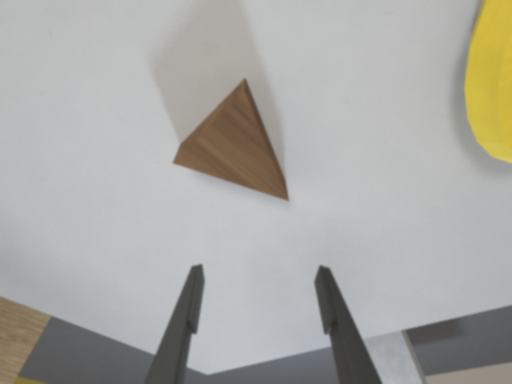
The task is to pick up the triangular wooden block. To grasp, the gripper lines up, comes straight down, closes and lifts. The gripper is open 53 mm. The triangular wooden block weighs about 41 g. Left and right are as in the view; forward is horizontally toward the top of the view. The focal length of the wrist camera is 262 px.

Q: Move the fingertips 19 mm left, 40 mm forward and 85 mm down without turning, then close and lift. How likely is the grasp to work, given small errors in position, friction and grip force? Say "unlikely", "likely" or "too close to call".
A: too close to call

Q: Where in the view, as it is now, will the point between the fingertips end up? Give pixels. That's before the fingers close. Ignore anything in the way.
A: [228, 115]

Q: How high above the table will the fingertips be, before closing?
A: 16 mm

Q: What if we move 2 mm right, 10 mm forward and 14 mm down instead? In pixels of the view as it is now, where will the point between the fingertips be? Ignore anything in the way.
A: [264, 236]

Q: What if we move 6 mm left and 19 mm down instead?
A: [247, 241]
